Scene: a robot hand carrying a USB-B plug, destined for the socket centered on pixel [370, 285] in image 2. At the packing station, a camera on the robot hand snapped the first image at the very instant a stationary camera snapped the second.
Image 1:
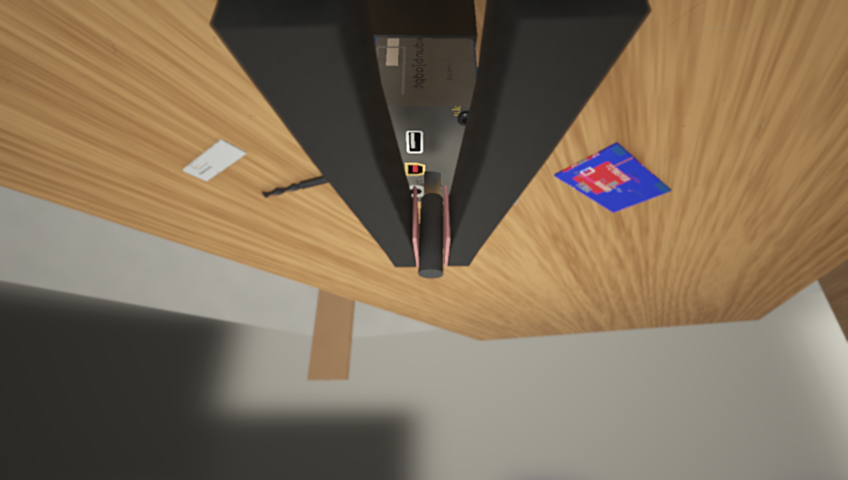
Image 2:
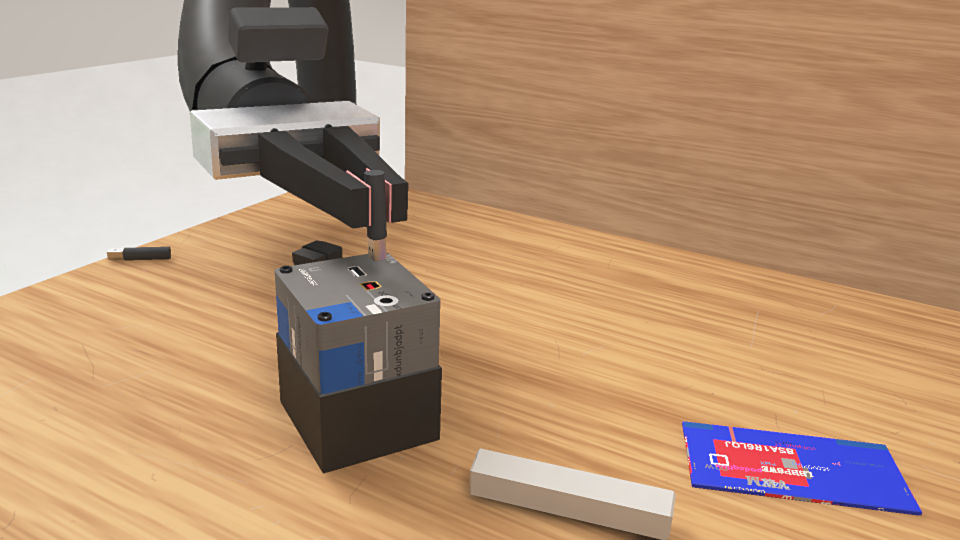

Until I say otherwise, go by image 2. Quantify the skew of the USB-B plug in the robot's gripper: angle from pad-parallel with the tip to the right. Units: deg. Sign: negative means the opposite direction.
2
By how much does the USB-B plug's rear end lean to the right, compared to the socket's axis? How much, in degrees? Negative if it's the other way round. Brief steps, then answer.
Tip at [377, 258]
30 mm back along its center line: [375, 203]
If it were straight, that would be at [377, 203]
The difference has a component of 1.9 px to the left
At about 1.98 px/mm, that's 1.9 / 1.98 = 1.0 mm
Its rear end leans asin(1.0 / 30) = 2° that way, so its tip points to the right
Answer: -2
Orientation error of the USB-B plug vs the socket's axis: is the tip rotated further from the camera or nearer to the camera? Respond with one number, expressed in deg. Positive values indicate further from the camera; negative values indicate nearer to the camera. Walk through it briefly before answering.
Tip at [377, 258]
30 mm back along its center line: [375, 203]
If it were straight, that would be at [377, 203]
The difference has a component of 0.4 px further from the camera
At about 0.64 px/mm, that's 0.4 / 0.64 = 0.6 mm
Its rear end leans asin(0.6 / 30) = 1° that way, so its tip points nearer to the camera
Answer: -1
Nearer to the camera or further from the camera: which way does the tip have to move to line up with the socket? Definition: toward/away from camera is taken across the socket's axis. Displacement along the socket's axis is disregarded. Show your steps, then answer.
Image 2: tip at [377, 258], socket at [370, 285]
Image 1: tip at [432, 176], socket at [415, 169]
Let g be the gap along the axis, d the offset away from image 2's camera, and s the offset to the right in image 2
s ≈ 3.8 mm
In image 2 it looks 14.2 mm out along the axis: 0.91 g + 0.42 d = 14.2
In image 1 it looks 2.9 mm out along the axis: 0.81 g - 0.54 d + 0.21 s = 2.9
Solving: g = 10.3 mm, d = 11.5 mm
Answer: Nearer
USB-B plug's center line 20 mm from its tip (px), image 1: [431, 215]
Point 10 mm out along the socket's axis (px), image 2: [370, 267]
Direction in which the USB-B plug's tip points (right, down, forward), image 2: [-0.01, 0.92, 0.38]
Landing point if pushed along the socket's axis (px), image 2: [378, 276]
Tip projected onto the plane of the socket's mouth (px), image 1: [432, 157]
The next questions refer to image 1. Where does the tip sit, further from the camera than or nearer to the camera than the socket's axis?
Nearer
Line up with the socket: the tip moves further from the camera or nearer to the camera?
Further
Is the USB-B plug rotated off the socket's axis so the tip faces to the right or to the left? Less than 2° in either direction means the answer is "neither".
neither
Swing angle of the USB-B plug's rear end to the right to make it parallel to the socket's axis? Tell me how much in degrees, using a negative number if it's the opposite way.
1
